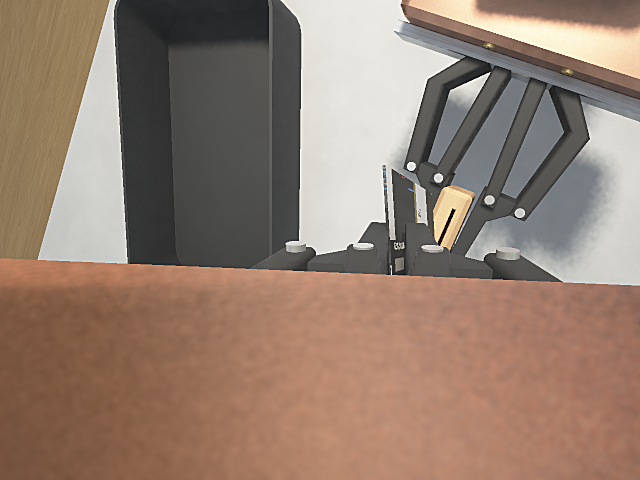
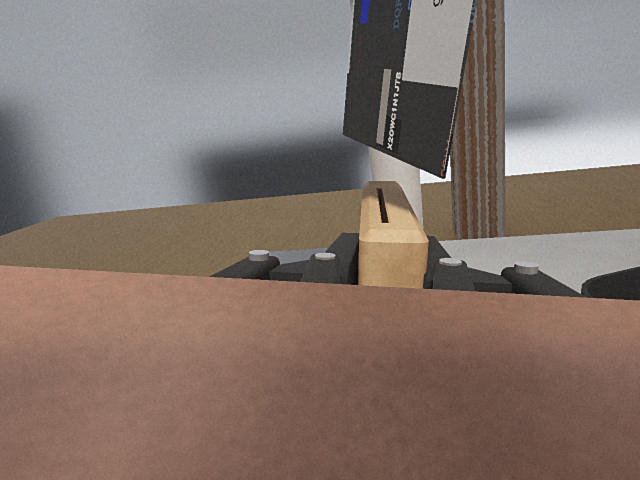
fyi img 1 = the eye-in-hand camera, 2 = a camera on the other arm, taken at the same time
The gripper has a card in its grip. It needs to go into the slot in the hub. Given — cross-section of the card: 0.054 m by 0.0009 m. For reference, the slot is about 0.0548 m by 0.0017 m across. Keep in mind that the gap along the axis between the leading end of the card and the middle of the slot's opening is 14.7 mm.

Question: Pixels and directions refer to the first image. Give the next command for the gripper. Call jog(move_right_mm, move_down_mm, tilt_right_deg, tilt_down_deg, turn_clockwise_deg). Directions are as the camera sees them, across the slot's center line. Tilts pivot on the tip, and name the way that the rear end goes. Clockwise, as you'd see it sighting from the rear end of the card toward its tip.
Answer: jog(-2.9, 7.1, 1, 8, 27)
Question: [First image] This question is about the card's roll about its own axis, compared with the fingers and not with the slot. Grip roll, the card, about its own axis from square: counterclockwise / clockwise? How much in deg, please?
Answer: 5° counterclockwise
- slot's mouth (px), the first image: (432, 259)
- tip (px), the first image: (434, 251)
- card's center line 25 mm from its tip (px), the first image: (425, 252)
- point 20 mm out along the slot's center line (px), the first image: (426, 267)
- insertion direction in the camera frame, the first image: [0.38, -0.14, 0.91]
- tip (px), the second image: (383, 152)
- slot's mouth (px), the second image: (381, 201)
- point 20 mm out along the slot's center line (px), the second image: (384, 131)
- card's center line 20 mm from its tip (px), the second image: (393, 73)
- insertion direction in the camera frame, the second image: [0.00, 0.96, 0.27]
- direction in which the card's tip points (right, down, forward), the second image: [-0.06, 0.92, 0.39]
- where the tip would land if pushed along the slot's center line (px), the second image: (381, 206)
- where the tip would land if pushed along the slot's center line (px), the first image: (438, 246)
